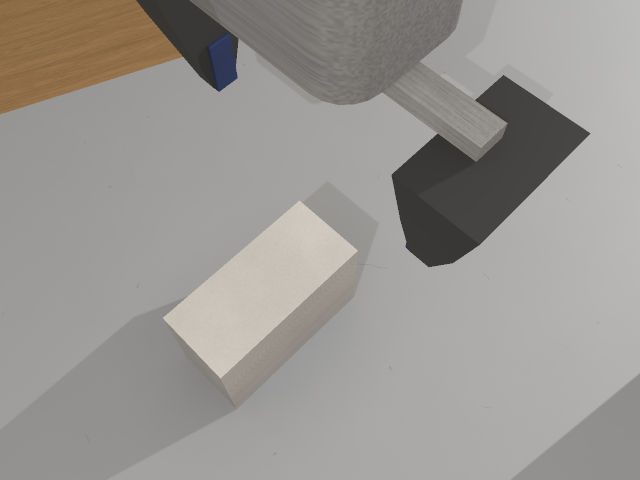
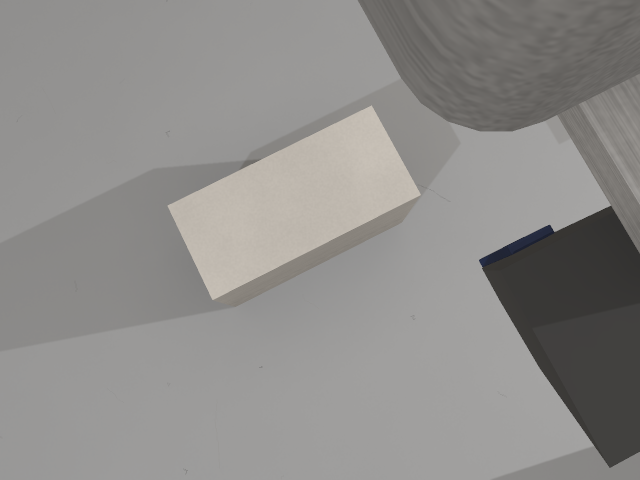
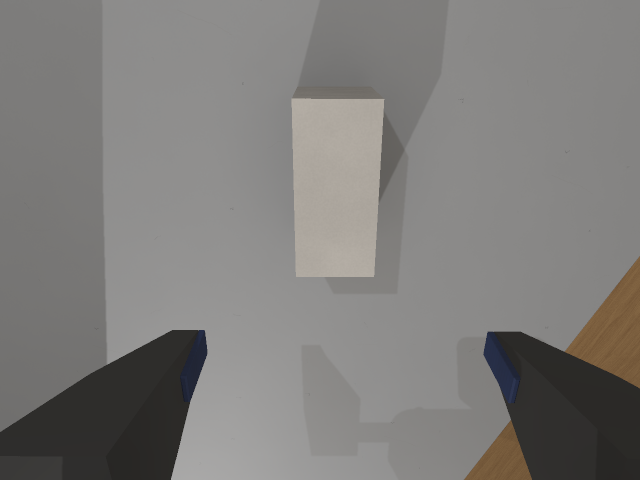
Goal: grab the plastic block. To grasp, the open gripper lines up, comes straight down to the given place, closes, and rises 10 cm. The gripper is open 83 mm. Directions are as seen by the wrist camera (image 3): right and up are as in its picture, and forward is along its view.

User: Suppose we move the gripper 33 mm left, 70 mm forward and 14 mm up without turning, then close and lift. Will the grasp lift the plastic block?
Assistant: No
